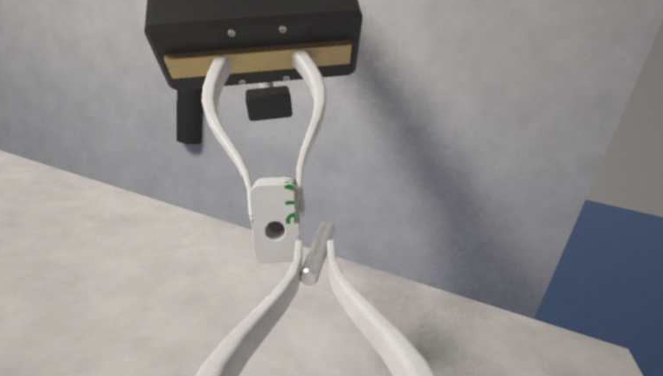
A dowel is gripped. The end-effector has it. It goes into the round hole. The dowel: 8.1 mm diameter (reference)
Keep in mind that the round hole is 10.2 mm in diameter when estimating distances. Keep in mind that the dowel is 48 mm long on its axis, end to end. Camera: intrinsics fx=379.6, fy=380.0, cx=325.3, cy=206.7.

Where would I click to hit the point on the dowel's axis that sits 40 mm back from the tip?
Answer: x=312, y=268
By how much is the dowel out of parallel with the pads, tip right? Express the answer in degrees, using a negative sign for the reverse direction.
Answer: 12
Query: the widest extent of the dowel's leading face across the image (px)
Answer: 12 px
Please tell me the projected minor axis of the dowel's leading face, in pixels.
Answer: 11 px
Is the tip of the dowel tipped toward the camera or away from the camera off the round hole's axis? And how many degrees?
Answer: toward, 10°
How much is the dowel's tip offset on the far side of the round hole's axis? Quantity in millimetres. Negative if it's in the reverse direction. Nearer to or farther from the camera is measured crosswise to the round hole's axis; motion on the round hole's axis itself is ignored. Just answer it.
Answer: -2.2
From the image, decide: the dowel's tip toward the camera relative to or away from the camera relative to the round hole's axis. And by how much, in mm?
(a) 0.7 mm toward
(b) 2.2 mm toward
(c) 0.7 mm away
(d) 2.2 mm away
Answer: b
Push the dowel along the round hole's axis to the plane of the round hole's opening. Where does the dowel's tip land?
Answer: x=327, y=225
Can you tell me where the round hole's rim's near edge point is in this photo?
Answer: x=274, y=221
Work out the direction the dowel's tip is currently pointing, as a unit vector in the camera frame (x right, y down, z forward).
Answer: [0.17, -0.39, 0.90]
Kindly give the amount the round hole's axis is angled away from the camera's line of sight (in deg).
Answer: 17°
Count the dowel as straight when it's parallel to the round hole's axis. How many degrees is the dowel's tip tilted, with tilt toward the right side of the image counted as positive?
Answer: 14°
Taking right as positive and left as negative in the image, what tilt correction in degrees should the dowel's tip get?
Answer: -14°
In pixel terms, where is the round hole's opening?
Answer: x=275, y=230
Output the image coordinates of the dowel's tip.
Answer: x=327, y=226
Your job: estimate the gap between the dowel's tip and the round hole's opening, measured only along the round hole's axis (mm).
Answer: 2.0 mm
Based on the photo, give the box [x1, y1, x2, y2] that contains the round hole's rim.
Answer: [265, 221, 284, 240]
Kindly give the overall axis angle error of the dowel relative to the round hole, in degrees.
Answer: 17°
